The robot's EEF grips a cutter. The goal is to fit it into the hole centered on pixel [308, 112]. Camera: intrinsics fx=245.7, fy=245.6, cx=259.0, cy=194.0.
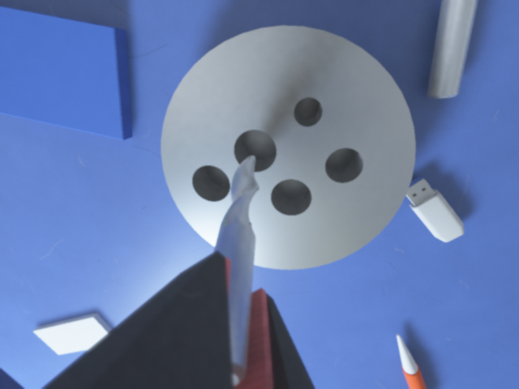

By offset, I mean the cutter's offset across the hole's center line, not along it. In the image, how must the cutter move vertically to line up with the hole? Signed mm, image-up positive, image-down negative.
+24.4 mm
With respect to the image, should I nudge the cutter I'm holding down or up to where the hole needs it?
up
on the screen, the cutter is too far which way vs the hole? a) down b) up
a
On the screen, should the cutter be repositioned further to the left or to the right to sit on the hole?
It should be repositioned further to the right.
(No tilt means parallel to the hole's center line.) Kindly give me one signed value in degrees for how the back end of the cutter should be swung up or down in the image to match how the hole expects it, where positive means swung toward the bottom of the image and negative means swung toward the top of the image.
-9°
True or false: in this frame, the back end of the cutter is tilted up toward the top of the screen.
False
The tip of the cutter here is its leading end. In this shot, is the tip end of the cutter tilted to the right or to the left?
It's tilted to the left.
